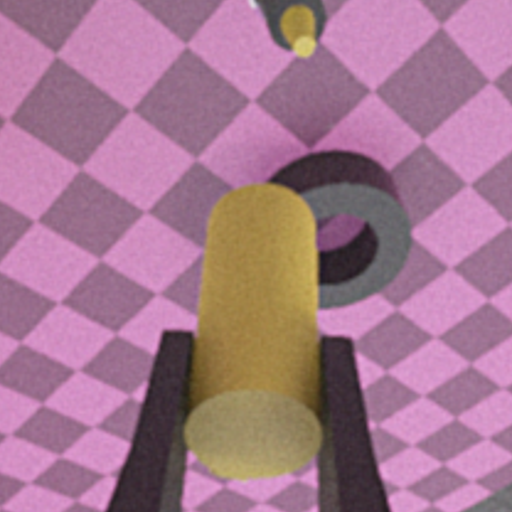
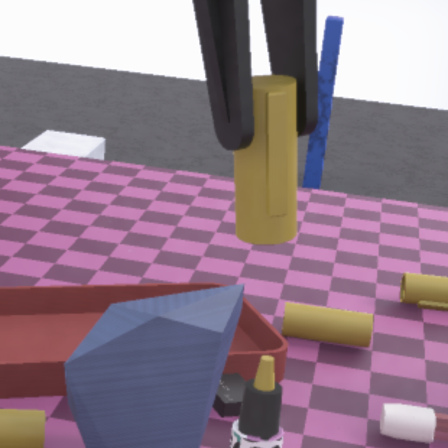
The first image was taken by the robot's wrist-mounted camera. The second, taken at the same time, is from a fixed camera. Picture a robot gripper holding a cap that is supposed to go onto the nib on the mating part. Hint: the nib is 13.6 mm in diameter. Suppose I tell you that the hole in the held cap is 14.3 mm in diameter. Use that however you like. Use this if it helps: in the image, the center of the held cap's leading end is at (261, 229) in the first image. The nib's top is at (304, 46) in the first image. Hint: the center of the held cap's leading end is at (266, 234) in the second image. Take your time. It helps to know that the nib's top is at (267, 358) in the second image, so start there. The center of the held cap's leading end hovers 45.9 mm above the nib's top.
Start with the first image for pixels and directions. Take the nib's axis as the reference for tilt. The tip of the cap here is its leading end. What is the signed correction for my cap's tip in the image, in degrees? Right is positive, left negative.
-7°
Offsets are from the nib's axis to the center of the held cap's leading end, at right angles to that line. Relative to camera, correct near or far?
Near
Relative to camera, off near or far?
Far
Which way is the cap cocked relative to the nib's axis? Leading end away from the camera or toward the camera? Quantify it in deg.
4 deg away
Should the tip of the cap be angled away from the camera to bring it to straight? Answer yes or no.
no
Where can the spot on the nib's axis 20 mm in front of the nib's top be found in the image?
(320, 100)
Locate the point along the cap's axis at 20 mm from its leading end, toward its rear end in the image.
(258, 307)
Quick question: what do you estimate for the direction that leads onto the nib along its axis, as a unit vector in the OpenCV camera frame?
[-0.10, -0.78, 0.62]
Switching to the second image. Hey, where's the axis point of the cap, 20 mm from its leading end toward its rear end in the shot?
(265, 170)
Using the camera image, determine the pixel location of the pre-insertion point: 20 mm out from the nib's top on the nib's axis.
(275, 300)
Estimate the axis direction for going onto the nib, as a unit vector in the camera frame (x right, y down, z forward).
[-0.08, 0.94, 0.32]
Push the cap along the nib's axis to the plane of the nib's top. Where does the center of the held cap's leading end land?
(248, 374)
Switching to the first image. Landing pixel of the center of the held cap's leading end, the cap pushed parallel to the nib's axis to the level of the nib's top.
(236, 88)
